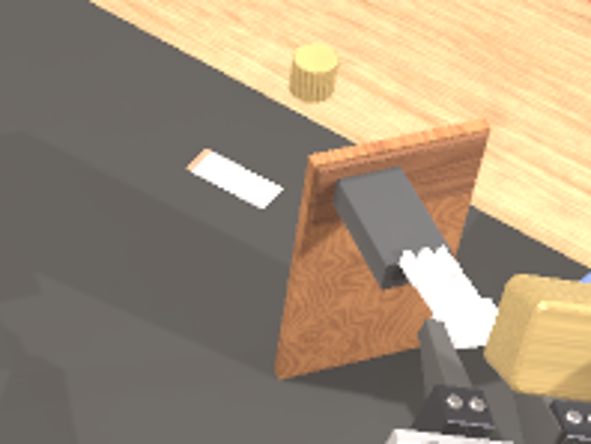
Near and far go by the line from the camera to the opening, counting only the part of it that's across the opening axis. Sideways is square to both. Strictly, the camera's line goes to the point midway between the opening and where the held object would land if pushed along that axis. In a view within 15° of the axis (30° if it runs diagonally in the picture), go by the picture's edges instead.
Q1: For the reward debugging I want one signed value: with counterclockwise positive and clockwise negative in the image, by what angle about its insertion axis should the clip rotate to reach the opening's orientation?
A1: 15°

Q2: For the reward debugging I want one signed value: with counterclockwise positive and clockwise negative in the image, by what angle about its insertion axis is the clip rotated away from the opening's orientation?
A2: -15°

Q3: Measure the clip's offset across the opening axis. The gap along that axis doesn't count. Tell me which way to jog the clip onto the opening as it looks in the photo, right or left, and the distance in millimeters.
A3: Left, 4.4 millimeters

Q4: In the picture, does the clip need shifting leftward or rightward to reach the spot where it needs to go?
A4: It needs shifting leftward.

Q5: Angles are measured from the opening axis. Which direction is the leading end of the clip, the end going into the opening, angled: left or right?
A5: left

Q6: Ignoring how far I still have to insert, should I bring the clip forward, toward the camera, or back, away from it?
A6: I should bring it back.

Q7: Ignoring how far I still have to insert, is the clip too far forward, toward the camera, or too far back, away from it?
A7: It's too far forward.

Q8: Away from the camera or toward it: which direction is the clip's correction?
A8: Away from the camera.
